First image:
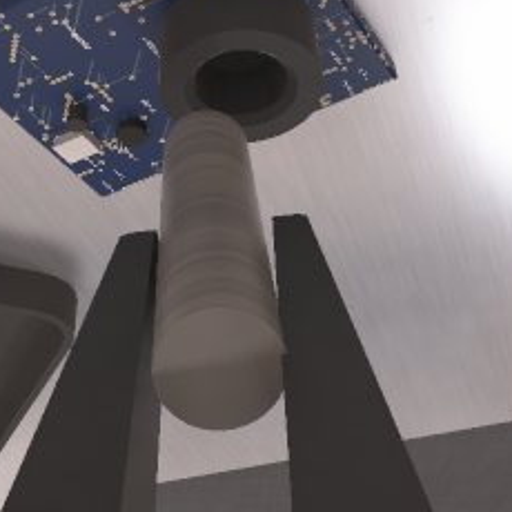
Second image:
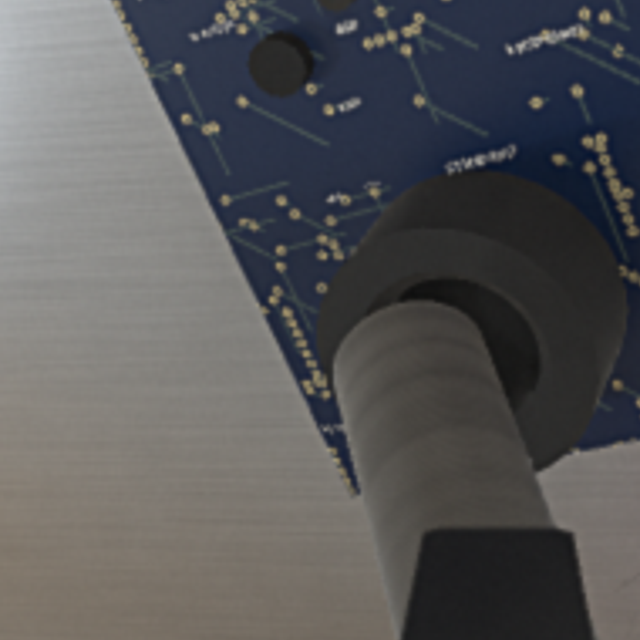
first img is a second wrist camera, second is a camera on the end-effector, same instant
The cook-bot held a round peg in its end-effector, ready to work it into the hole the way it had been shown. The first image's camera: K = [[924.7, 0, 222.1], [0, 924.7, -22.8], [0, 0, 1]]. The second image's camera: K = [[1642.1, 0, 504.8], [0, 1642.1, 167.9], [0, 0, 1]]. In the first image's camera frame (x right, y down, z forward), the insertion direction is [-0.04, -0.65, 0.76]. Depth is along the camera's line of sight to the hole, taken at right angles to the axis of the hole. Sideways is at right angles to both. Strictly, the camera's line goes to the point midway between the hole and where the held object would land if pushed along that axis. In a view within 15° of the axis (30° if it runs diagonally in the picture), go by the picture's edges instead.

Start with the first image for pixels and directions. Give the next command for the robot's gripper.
Swing the round peg's back end 29° farther from the camera, pivoting on its tip. Move the round peg 6.8 mm right and 1.0 mm closer to the camera. Then slide it straight in.
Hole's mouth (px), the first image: [241, 89]
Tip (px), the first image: [205, 150]
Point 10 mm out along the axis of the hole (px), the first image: [244, 132]
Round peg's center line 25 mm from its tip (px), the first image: [210, 215]
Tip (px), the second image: [410, 366]
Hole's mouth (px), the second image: [454, 360]
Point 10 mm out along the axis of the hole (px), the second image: [424, 413]
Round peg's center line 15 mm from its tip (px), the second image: [442, 467]
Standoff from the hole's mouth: 12.7 mm
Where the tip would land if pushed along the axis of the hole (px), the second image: [450, 301]
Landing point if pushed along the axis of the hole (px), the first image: [204, 95]
